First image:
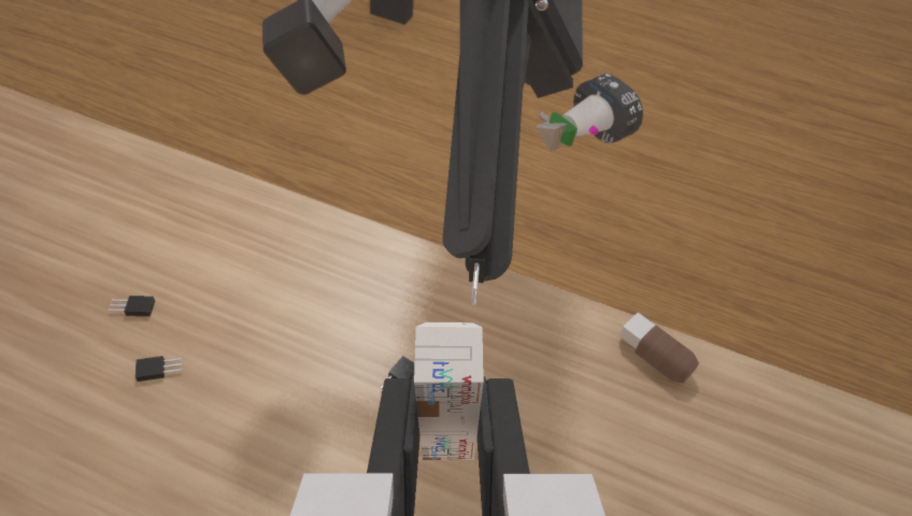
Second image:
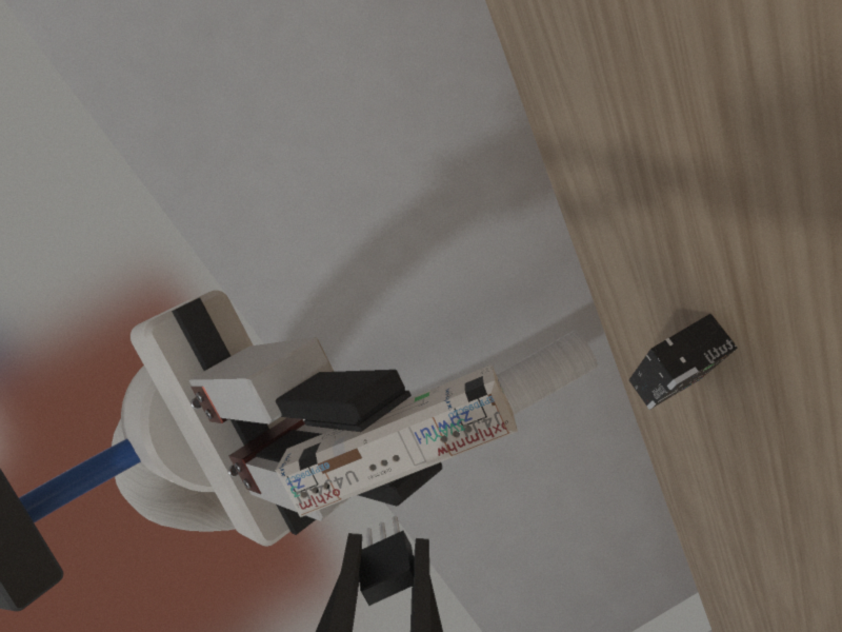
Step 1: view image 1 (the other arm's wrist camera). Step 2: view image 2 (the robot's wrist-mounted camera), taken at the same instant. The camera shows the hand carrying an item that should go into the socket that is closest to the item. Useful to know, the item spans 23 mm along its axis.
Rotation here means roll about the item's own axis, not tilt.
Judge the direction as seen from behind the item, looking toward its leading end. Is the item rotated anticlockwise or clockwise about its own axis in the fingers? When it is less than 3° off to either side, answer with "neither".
Anticlockwise

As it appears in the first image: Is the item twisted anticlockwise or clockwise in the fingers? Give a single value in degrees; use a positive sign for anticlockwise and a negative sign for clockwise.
-28.3

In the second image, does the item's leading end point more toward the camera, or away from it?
Away

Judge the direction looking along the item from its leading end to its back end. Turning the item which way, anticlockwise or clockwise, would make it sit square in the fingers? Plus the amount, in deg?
28.3° anticlockwise
